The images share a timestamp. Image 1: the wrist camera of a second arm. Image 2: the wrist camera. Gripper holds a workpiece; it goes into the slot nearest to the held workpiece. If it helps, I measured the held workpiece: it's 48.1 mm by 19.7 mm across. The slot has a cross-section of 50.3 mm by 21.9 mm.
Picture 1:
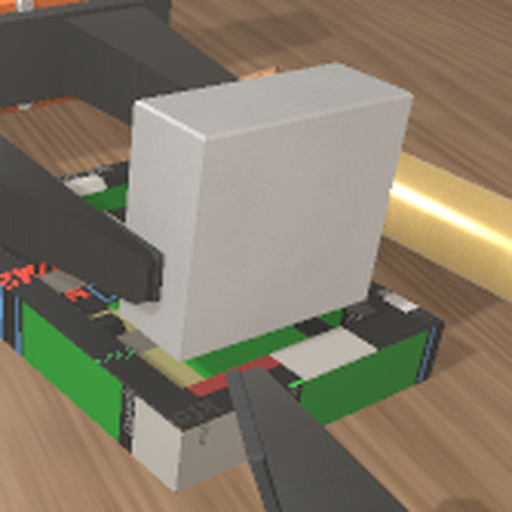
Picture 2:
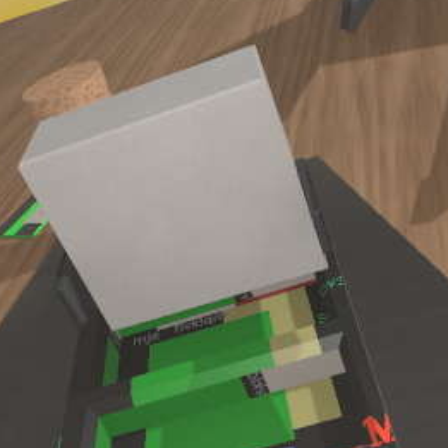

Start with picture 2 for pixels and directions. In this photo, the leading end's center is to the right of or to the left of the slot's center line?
Right

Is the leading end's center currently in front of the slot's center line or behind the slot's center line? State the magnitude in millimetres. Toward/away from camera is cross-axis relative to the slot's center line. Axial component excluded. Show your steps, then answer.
Picture 2: leading end at (216, 273), slot at (207, 313)
Picture 1: leading end at (244, 309), slot at (243, 319)
Let g be the gap along the axis, d the offset away from picture 2's camera, and s the offset to the right in picture 2
s ≈ 5.5 mm
In picture 2 it looks 7.0 mm out along the axis: 0.78 g + 0.62 d - 0.01 s = 7.0
In picture 1 it looks 2.0 mm out along the axis: 0.86 g - 0.28 d - 0.43 s = 2.0
Solving: g = 6.2 mm, d = 3.5 mm
Answer: Behind, 3.5 mm
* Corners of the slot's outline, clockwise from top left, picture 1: (116, 328), (294, 267), (365, 309), (182, 380)
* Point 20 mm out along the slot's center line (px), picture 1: (255, 233)
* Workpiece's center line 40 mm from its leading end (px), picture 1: (274, 117)
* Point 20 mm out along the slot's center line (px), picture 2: (175, 243)
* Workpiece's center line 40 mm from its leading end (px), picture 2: (147, 119)
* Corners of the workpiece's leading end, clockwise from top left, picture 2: (123, 277), (311, 219), (326, 269), (116, 330)
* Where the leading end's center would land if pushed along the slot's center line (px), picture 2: (225, 294)
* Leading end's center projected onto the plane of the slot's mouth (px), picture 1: (240, 335)
